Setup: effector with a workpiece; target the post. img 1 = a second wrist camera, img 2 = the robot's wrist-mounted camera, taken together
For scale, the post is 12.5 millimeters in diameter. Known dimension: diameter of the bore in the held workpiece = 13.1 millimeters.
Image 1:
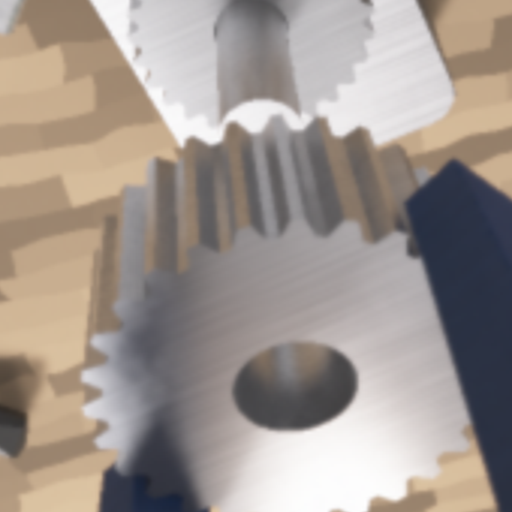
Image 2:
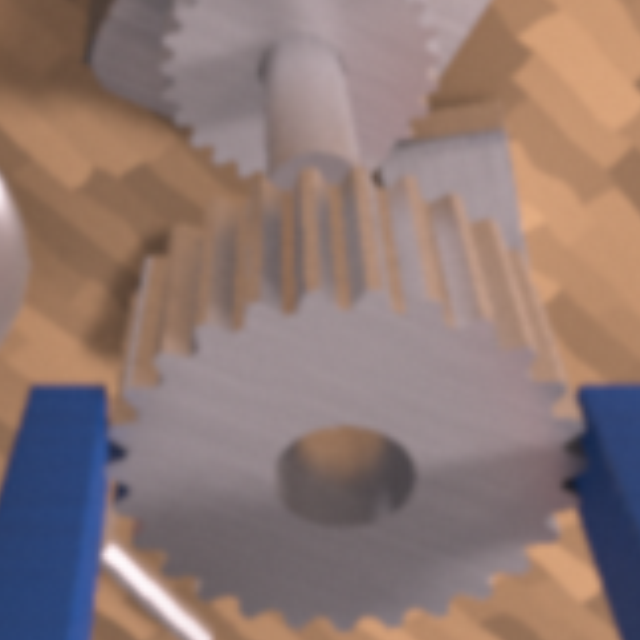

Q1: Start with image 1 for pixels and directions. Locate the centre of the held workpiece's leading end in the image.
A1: x=276, y=267

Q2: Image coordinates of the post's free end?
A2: x=261, y=136

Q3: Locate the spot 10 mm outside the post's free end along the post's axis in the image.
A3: x=265, y=179

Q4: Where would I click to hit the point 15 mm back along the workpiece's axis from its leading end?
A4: x=292, y=364

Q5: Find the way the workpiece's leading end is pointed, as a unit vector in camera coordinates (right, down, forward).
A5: [-0.06, -0.45, 0.89]

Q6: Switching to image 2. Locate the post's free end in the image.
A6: x=316, y=192

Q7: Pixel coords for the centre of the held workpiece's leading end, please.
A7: x=334, y=339

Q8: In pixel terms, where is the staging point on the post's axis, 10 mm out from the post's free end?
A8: x=322, y=241

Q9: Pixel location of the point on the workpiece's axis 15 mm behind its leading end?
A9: x=342, y=451

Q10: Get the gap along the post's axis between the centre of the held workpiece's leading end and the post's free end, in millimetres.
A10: 26.9 mm

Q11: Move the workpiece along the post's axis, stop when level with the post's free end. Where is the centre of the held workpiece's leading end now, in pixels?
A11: x=316, y=190

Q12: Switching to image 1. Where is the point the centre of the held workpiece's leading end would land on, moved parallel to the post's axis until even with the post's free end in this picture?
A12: x=263, y=137

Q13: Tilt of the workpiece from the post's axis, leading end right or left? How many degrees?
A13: Left, 2 deg
